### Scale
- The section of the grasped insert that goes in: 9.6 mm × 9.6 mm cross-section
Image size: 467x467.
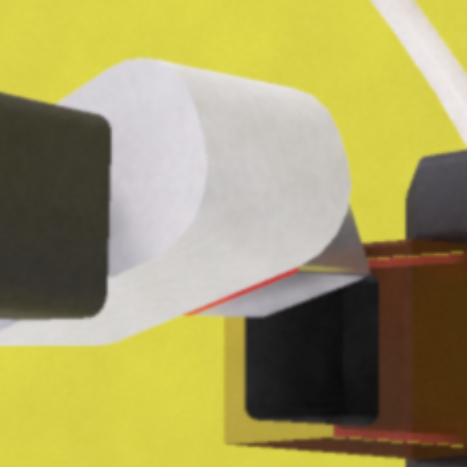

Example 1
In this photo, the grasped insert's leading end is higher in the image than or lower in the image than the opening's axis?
higher
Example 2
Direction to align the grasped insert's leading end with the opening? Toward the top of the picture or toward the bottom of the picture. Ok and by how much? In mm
down, 8.2 mm
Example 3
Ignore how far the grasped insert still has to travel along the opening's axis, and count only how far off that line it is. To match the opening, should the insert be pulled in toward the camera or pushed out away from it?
Pulled in
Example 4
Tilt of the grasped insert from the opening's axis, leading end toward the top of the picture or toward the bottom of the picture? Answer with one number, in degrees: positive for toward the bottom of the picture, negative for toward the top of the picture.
0
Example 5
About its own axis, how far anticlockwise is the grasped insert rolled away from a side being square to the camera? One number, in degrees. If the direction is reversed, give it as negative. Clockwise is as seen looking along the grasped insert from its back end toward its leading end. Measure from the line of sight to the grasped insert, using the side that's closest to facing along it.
26
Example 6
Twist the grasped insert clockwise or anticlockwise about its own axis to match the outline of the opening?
clockwise
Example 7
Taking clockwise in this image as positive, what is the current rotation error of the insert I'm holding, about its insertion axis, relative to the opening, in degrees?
-17°
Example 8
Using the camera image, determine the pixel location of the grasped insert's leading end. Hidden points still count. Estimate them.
[297, 236]
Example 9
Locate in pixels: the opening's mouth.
[308, 349]
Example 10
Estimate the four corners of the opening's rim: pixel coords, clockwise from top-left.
[244, 278], [379, 270], [379, 427], [244, 419]
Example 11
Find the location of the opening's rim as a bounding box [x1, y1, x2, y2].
[244, 270, 379, 427]
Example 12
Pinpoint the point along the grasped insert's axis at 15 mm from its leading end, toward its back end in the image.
[163, 225]
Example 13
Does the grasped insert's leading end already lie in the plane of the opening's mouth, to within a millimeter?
yes
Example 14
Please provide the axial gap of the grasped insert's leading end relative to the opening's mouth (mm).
0.1 mm
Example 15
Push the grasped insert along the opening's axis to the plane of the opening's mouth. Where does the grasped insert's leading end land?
[298, 237]
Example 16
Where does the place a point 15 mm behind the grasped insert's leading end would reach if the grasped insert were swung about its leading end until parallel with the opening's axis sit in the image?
[163, 224]
